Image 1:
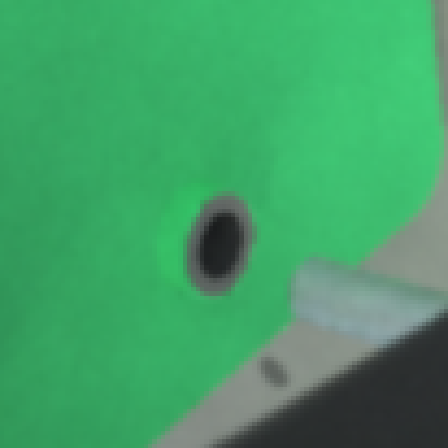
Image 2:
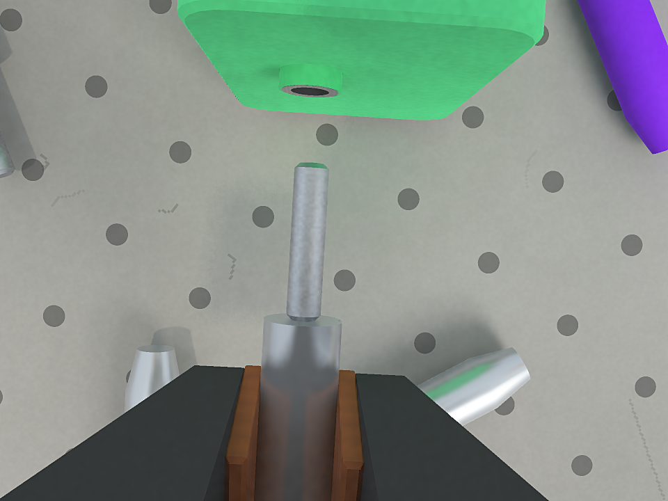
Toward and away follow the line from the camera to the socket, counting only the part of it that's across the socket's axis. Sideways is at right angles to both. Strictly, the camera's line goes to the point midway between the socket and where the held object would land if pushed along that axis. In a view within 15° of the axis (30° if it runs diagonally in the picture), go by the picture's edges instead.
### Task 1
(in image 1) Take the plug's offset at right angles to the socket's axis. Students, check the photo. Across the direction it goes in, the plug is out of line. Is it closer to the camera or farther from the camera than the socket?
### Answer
Closer
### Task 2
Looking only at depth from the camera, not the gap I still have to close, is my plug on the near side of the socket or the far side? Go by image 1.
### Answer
It's on the near side.
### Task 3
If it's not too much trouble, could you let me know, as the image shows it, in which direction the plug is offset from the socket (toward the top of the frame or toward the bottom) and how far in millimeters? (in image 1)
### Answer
Toward the bottom of the frame, 0.8 mm
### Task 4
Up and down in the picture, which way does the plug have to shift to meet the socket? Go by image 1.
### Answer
Up
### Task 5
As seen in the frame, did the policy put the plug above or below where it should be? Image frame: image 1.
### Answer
Below
